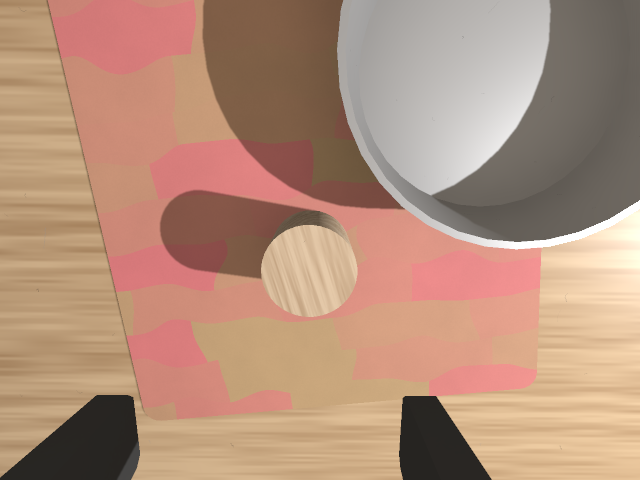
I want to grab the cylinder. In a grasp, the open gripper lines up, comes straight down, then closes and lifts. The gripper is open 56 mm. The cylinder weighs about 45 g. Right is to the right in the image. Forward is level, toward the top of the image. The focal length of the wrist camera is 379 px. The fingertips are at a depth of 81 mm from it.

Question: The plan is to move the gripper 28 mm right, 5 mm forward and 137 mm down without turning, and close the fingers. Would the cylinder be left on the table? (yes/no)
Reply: yes

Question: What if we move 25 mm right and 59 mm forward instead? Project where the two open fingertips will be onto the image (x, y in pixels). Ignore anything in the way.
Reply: (239, 140) and (554, 142)

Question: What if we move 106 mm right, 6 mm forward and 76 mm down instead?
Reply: (484, 279) and (621, 279)

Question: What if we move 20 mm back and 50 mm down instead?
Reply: (209, 374) and (367, 375)

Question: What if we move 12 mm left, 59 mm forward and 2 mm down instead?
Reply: (38, 136) and (347, 138)
